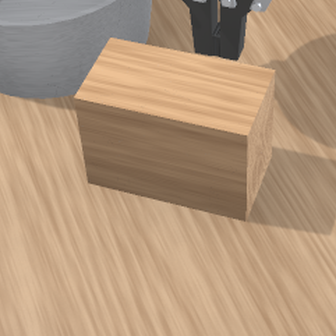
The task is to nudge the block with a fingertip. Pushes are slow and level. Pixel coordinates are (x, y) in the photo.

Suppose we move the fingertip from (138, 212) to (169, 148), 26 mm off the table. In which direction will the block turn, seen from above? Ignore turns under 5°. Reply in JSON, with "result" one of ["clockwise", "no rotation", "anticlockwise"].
{"result": "no rotation"}

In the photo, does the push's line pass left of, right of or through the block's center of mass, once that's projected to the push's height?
Through it

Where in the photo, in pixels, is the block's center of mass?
(177, 128)

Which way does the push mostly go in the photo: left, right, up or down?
up
